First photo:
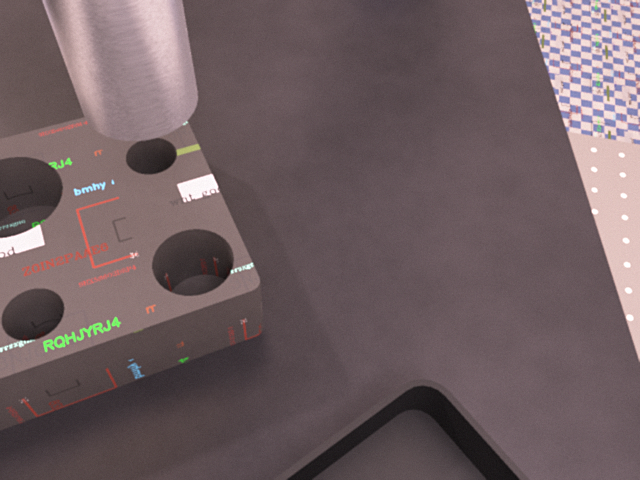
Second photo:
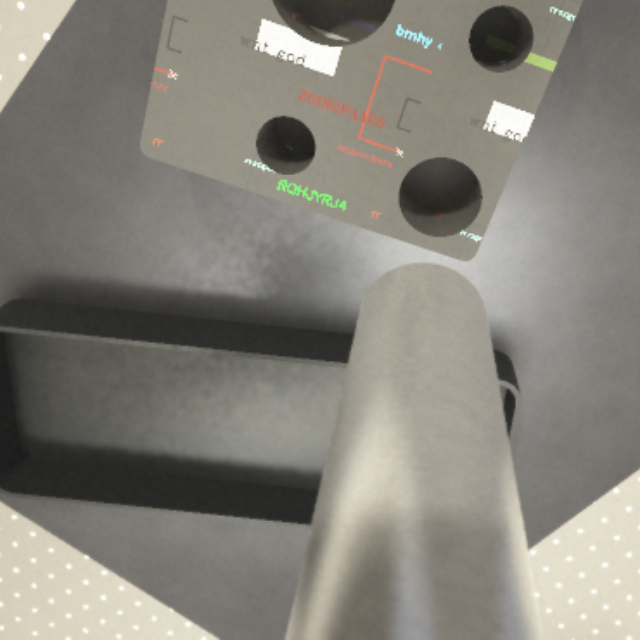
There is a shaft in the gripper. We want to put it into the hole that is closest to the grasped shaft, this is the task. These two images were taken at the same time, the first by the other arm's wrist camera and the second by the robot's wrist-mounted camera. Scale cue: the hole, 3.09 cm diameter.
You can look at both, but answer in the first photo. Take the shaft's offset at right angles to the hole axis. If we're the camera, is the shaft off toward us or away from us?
toward us

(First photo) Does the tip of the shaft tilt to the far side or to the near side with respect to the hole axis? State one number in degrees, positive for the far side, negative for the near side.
+0.4

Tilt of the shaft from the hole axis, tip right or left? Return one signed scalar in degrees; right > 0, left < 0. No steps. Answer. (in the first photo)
+0.7

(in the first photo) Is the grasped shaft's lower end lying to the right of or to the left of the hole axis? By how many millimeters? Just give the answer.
Left, 5 mm

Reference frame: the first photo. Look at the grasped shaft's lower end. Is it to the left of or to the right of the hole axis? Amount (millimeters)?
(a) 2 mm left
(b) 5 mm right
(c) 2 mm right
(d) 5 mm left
d

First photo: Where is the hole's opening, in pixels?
(193, 261)

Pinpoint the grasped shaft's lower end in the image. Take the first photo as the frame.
(140, 100)

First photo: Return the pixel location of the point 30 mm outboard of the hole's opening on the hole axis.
(182, 212)

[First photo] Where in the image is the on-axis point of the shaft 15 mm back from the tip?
(129, 55)

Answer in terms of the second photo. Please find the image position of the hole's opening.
(440, 198)

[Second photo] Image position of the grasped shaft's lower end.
(422, 320)

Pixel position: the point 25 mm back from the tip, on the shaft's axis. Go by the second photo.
(421, 382)

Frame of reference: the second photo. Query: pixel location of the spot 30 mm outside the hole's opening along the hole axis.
(442, 226)

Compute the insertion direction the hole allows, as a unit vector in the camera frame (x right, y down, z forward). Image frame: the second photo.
[0.04, -0.35, 0.94]

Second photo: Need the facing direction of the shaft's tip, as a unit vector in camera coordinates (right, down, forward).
[0.05, -0.35, 0.94]

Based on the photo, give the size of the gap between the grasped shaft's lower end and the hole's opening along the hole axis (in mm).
87 mm

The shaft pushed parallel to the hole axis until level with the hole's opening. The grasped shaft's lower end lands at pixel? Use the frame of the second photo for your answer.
(422, 205)

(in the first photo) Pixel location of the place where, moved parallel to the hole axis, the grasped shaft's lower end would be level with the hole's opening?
(183, 275)
